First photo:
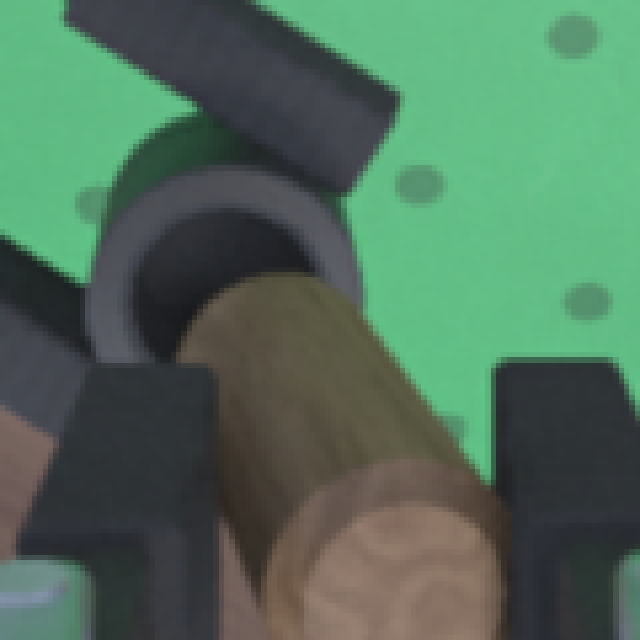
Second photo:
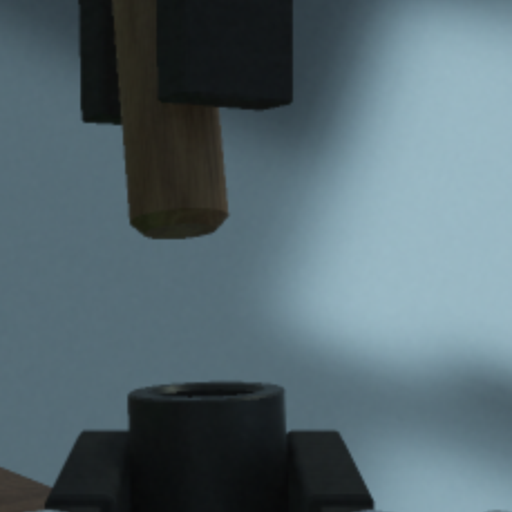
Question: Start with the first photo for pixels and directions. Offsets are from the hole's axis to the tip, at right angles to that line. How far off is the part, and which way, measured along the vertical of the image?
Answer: 2 mm toward the top
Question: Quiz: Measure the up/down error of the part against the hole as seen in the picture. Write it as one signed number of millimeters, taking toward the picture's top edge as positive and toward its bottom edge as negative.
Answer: +2 mm
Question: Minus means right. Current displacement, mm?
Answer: -4 mm
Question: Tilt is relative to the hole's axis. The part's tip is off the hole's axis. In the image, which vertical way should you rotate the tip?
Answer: Down
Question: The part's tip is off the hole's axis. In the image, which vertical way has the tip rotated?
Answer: Up
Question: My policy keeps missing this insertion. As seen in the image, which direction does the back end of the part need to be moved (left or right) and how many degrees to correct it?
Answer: Left, 8 degrees
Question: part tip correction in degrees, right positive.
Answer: 8
